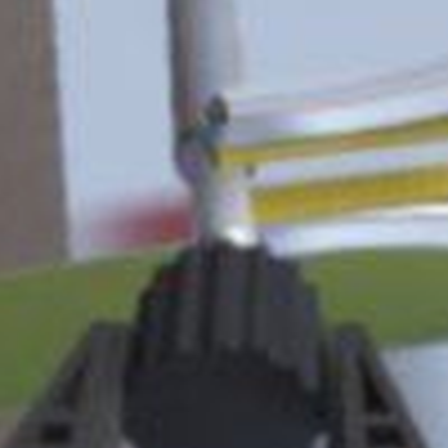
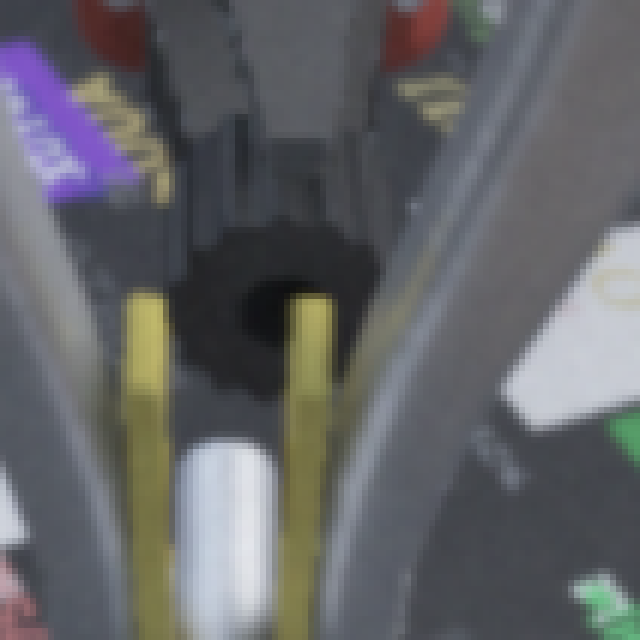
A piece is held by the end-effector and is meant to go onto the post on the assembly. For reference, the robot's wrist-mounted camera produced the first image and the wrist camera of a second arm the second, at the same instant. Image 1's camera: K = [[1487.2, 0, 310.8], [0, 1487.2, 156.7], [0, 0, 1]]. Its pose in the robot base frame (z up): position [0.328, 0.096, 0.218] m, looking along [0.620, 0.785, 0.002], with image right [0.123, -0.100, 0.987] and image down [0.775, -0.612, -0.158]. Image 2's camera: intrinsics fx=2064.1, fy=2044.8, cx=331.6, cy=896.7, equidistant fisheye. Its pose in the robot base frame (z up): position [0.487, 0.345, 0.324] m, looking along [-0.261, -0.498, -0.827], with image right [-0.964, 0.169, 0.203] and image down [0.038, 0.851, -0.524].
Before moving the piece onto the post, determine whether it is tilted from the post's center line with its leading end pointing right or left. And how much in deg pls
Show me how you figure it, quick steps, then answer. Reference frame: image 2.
Leading end at [284, 313]
10 mm back along its center line: [280, 246]
If it were straight, that would be at [283, 238]
The difference has a component of 3.0 px left
At about 11.21 px/mm, that's 3.0 / 11.21 = 0.3 mm
Its back end leans asin(0.3 / 10) = 2° that way, so its leading end points right
=> Right, 2 deg
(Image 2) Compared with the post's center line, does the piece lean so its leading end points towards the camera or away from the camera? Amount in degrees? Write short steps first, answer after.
Leading end at [284, 313]
10 mm back along its center line: [280, 246]
If it were straight, that would be at [283, 238]
The difference has a component of 7.7 px away from the camera
At about 8.25 px/mm, that's 7.7 / 8.25 = 0.9 mm
Its back end leans asin(0.9 / 10) = 5° that way, so its leading end points towards the camera
=> Towards, 5 deg
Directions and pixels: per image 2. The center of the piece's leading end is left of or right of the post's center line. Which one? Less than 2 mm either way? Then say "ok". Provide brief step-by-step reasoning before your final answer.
Leading end at [284, 313], post at [225, 466]
Gap along the axis ≈ 19.0 mm
Pushed straight on, it lands at [285, 472]
Its miss has a component of 59.6 px right
Scale that way ≈ 12.53 px/mm
Offset = 59.6 / 12.53 = 4.8 mm
=> Right
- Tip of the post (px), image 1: [226, 258]
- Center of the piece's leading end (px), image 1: [229, 315]
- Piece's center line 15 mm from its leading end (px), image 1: [224, 403]
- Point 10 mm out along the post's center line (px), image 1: [230, 304]
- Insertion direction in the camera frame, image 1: [-0.10, -0.49, 0.87]
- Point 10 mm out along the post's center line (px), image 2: [227, 379]
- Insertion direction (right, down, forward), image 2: [0.02, 0.86, -0.51]
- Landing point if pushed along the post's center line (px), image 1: [221, 225]
